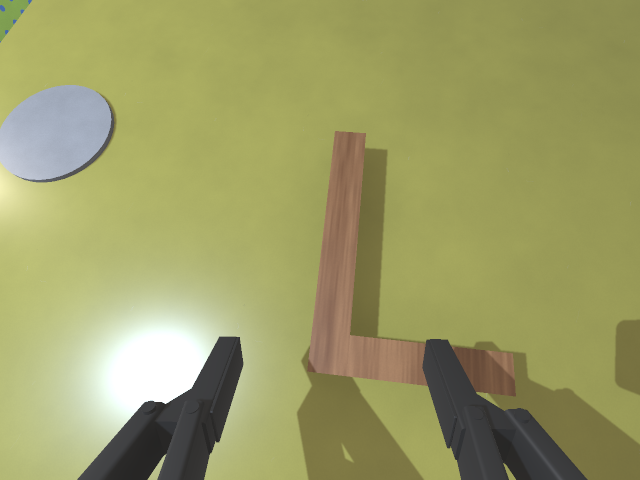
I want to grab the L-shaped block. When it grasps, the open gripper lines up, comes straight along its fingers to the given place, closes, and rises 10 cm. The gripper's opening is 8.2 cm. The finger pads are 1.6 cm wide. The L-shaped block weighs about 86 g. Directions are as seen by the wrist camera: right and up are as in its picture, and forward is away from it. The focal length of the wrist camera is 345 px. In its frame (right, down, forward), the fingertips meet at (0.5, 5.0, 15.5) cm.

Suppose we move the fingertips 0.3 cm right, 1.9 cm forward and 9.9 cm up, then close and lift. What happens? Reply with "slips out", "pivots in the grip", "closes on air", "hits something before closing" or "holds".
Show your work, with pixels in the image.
Open fingertips: (256, 145) and (419, 144)
Their height above the table: 7.5 cm
Way in: clear.
Between the pads: nothing. They close 5.7 cm short of it.
Answer: closes on air
